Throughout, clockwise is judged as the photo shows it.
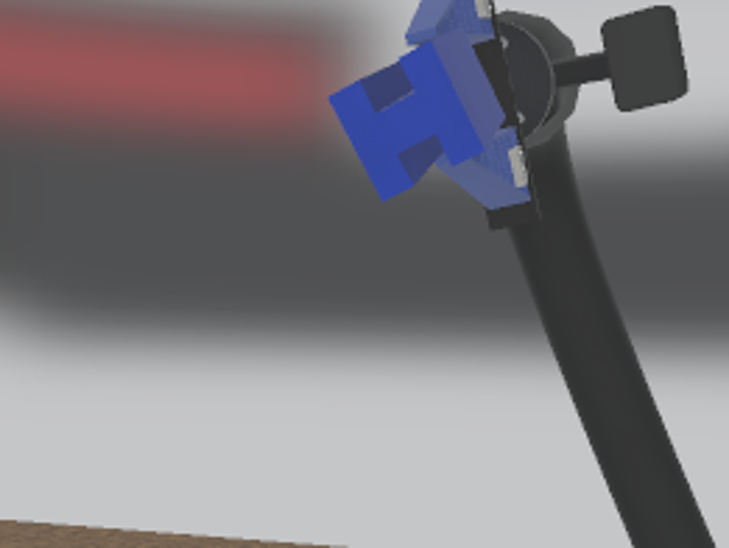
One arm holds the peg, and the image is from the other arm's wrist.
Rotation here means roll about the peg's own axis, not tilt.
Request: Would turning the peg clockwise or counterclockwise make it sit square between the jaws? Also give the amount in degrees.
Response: 13 deg clockwise
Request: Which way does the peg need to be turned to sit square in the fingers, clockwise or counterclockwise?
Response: clockwise
